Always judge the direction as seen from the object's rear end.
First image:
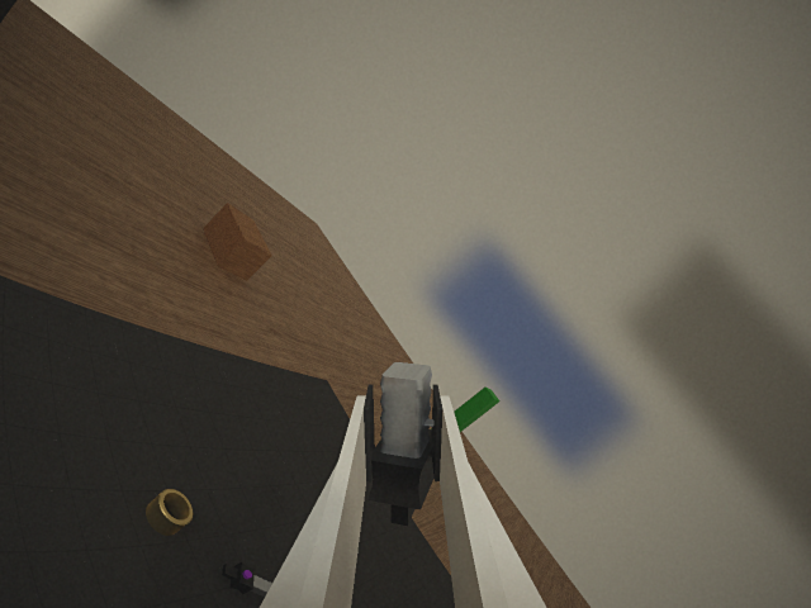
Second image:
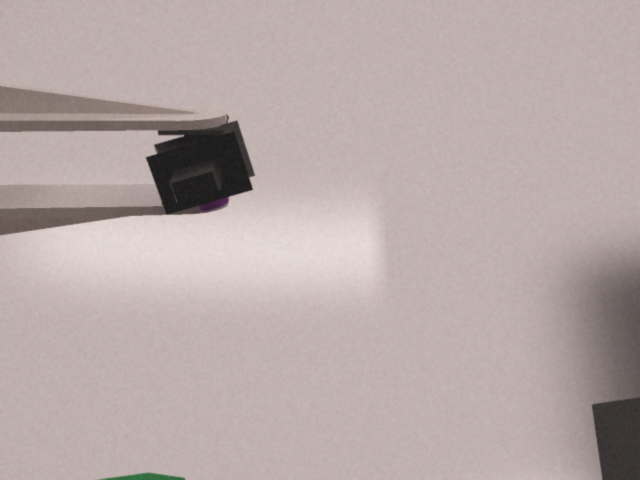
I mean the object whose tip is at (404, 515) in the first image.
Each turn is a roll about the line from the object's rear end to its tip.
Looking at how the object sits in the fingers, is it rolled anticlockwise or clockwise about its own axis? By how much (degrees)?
Clockwise, 16 degrees
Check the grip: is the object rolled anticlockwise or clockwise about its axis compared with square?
Clockwise
